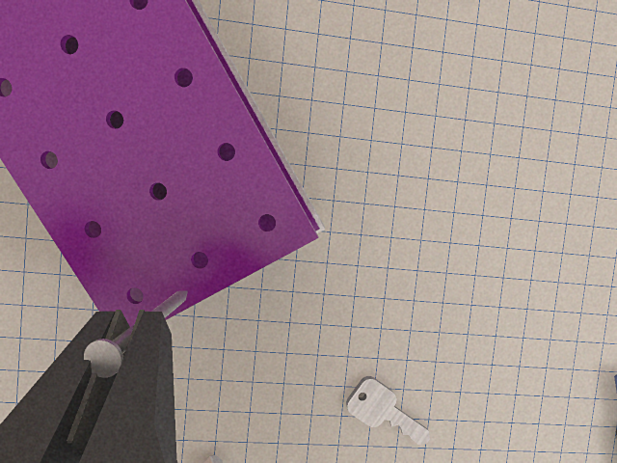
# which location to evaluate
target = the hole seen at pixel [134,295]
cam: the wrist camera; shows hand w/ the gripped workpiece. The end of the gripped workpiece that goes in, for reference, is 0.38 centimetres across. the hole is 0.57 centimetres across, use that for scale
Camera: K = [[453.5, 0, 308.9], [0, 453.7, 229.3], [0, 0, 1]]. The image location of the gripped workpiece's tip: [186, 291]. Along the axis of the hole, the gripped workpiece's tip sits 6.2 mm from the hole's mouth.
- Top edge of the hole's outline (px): [134, 287]
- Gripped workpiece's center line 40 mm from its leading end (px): [124, 341]
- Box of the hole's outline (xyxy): [126, 287, 143, 303]
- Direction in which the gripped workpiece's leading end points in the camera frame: [0.09, -0.15, 0.98]
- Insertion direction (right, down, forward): [0.05, -0.17, 0.98]
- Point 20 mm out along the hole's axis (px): [105, 317]
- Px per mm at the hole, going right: 2.9
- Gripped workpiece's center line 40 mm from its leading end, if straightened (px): [132, 344]
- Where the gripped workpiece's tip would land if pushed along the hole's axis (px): [192, 285]
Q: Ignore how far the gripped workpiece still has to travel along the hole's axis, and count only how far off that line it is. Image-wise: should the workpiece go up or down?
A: Down
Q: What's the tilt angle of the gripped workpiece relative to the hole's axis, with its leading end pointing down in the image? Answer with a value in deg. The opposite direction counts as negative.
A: 1
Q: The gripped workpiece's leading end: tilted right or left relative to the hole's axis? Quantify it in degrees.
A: Right, 3 degrees
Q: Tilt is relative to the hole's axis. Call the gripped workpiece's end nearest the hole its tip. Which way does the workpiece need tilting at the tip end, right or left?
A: Left
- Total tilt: 3 degrees
